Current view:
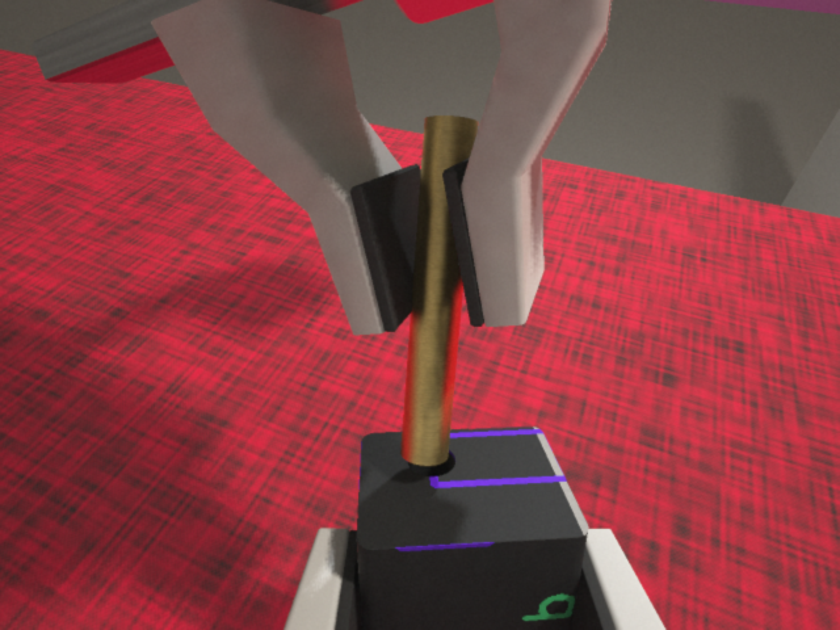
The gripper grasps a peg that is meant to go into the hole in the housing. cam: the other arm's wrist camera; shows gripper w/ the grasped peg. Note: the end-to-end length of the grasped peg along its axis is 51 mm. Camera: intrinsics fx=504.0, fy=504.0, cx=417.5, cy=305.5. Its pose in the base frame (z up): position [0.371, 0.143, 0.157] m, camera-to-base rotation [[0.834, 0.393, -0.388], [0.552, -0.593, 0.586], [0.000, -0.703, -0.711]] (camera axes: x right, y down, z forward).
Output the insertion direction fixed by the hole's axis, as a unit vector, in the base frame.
[0.21, -0.32, -0.92]
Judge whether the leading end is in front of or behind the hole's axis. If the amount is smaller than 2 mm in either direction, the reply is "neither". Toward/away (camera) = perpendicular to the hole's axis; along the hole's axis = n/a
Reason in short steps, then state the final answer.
Leading end at (424, 453), hole at (431, 459)
Gap along the axis ≈ 4.0 mm
Pushed straight in, it lands at (424, 473)
Its miss has a component of 13.8 px toward the viewer
Scale that way ≈ 4.06 px/mm
Offset = 13.8 / 4.06 = 3.4 mm
Answer: In front
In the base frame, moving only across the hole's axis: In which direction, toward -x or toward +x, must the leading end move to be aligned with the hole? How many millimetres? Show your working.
Move to the right ≈ 1.2 mm, along [0.85, 0.53, 0.01]
Move away from the viewer ≈ 3.4 mm, along [-0.49, 0.78, -0.38]
x: 1.2 × 0.85 + 3.4 × -0.49 = -0.6 mm
Answer: 0.6 mm -x
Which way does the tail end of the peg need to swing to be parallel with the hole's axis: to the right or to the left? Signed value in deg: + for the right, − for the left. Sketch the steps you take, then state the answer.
Leading end at (424, 453)
50 mm back along its center line: (450, 130)
If it were straight, that would be at (426, 124)
The difference has a component of 25.1 px to the right
At about 7.52 px/mm, that's 25.1 / 7.52 = 3.3 mm
Its tail end leans asin(3.3 / 50) = 4° that way, so its leading end points to the left
Answer: -4
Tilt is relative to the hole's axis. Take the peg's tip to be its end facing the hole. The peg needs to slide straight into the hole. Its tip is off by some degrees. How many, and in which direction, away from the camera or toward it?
12 degrees, toward the camera.
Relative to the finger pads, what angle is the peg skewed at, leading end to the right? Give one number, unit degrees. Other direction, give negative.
-12
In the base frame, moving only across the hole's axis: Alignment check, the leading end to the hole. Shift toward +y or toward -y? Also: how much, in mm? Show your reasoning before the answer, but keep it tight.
Move to the right ≈ 1.2 mm, along [0.85, 0.53, 0.01]
Move away from the viewer ≈ 3.4 mm, along [-0.49, 0.78, -0.38]
y: 1.2 × 0.53 + 3.4 × 0.78 = 3.3 mm
Answer: 3.3 mm +y
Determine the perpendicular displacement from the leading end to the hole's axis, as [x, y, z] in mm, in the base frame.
[-0.6, 3.3, -1.3]
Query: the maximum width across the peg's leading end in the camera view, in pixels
48
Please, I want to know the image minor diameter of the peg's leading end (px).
22
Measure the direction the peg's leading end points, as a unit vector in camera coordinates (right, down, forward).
[-0.07, 0.98, 0.18]
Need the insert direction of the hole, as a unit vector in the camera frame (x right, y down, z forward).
[0.00, 0.92, 0.39]
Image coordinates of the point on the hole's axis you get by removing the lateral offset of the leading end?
(431, 440)
